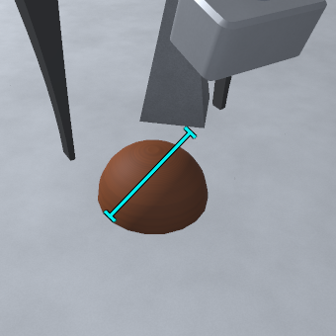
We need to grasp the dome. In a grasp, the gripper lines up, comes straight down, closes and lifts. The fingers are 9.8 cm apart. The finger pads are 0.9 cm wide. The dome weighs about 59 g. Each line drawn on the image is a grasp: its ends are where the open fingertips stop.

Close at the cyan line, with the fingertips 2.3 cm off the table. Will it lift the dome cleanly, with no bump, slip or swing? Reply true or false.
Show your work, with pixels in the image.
Open fingertips: [109, 216] and [190, 132]
Way in: clear.
The fingers overlap it by 1.4 cm from their tips.
They meet a corner or a slope.
That's too steep for friction to hold.
Answer: false
